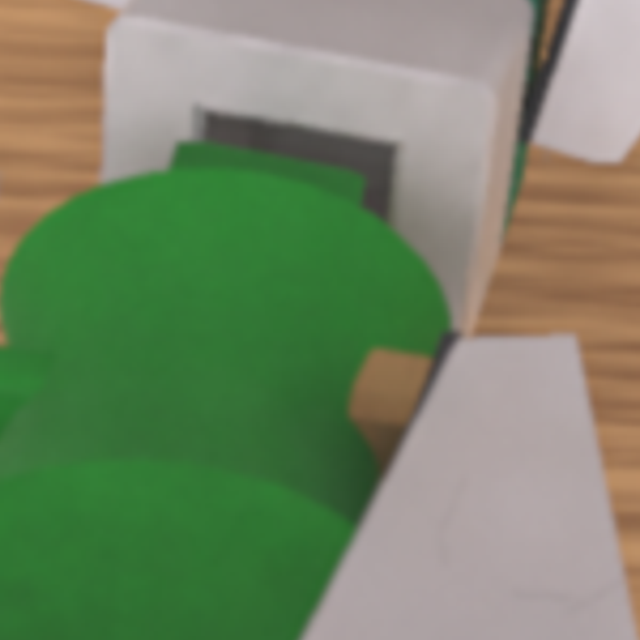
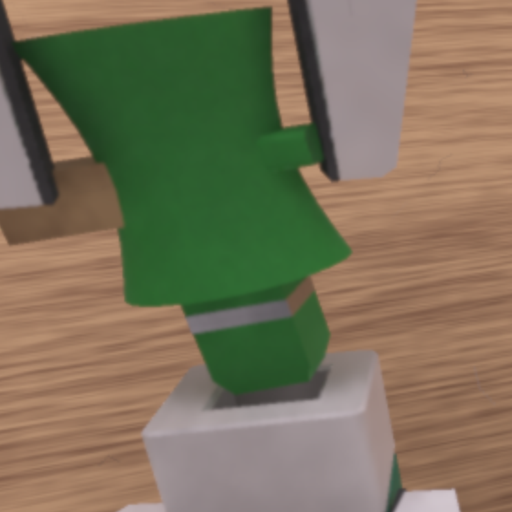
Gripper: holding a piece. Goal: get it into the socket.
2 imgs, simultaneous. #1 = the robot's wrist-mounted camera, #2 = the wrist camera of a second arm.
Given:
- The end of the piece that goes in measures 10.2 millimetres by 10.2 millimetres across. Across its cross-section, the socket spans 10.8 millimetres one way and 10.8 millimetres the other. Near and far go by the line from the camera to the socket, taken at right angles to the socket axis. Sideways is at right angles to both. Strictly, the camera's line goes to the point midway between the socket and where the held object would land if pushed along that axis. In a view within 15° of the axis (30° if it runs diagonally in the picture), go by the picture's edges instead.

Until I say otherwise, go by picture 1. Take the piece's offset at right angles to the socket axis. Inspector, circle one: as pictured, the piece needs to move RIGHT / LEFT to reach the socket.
Right
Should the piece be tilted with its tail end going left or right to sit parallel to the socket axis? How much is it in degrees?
Left, 7°
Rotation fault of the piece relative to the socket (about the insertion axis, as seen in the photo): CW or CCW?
CW
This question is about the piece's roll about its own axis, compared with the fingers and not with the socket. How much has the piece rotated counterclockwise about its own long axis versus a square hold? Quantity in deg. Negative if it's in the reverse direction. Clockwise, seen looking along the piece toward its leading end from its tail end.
-20
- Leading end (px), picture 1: (262, 209)
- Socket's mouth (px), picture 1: (292, 207)
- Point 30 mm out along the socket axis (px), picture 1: (133, 523)
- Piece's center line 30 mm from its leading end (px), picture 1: (179, 538)
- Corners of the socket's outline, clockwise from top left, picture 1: (202, 113), (395, 148), (378, 295), (192, 265)
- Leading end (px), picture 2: (281, 375)
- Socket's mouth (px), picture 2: (270, 386)
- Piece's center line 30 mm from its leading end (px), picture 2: (174, 97)
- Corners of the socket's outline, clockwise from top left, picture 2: (228, 375), (327, 366), (315, 398), (207, 408)
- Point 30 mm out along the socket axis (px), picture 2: (204, 107)
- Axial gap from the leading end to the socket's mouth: 1.3 mm
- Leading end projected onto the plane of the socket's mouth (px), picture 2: (284, 385)
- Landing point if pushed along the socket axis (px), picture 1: (268, 199)
